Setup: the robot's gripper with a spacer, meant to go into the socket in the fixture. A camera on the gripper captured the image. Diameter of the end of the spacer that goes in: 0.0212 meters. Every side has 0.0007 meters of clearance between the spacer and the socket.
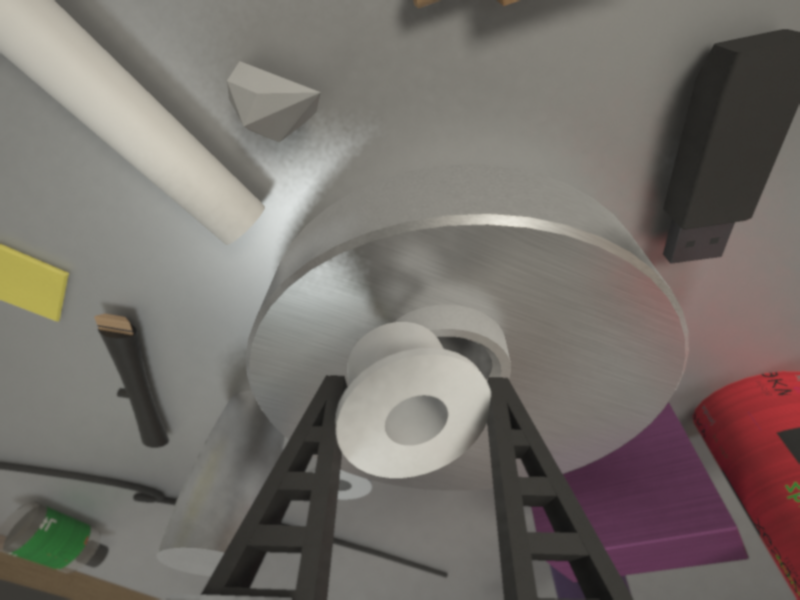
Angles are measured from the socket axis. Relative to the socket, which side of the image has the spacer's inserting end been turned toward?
Left
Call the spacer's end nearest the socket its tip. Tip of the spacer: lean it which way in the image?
Right
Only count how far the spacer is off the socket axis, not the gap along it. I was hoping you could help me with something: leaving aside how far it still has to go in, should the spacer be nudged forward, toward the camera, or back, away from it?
back
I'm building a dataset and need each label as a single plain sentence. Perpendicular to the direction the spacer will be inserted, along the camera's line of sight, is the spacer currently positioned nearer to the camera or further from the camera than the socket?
It is positioned nearer to the camera.
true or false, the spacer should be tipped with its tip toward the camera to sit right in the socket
true
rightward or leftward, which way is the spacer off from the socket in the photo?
leftward
